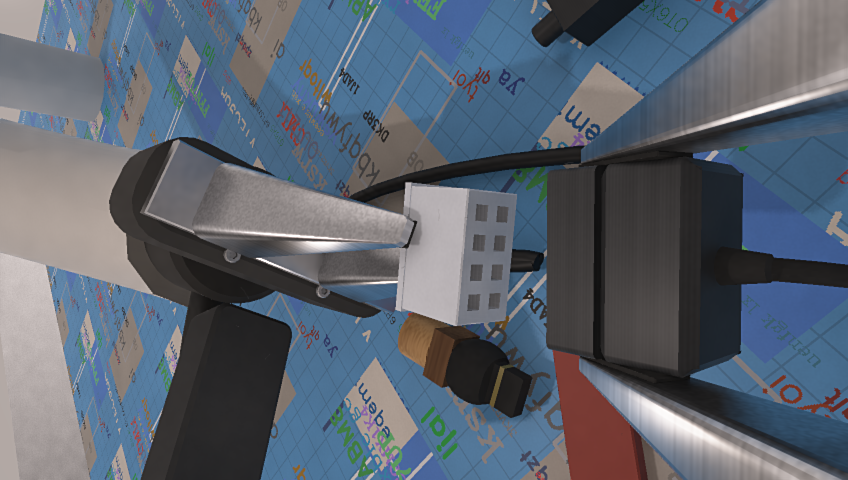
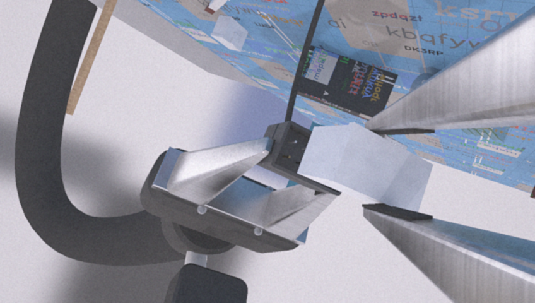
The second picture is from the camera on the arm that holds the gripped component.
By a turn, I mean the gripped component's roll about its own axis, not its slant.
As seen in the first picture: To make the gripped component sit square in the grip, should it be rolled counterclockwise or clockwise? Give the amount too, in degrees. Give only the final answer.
Clockwise, 21.1°
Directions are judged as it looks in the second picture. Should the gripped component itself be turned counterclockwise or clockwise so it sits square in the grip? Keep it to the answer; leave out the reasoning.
Counterclockwise
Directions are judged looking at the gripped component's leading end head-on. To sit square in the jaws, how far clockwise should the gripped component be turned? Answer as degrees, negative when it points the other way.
21.1
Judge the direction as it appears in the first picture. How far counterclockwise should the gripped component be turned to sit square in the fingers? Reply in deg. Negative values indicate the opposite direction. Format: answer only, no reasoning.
-21.1
